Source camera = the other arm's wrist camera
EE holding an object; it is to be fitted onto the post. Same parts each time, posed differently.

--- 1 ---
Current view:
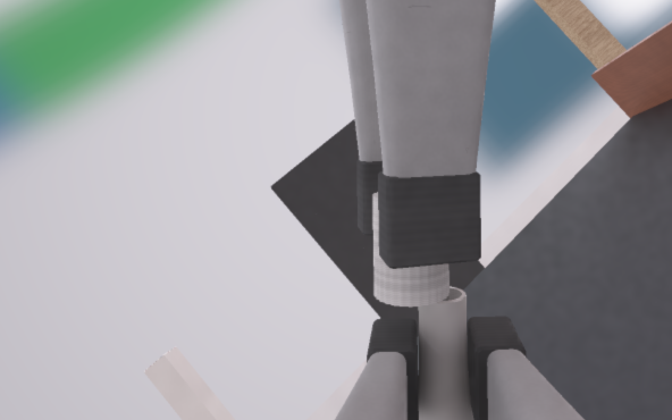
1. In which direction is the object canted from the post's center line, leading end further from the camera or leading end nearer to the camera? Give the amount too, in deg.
0°

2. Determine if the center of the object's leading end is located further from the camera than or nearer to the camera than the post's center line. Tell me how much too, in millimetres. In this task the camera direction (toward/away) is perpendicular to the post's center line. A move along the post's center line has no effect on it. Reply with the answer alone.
2.0 mm nearer

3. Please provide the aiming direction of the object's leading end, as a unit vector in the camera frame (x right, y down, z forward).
[0.01, 1.00, 0.01]

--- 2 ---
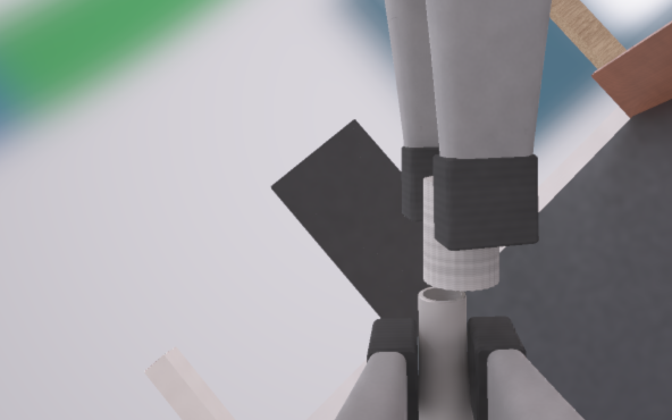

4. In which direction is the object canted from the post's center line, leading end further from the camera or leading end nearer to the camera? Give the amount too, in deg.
1° nearer

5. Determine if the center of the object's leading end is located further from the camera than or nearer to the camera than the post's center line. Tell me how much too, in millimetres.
2.6 mm nearer

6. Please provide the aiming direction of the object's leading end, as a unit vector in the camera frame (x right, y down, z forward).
[0.00, 1.00, -0.01]
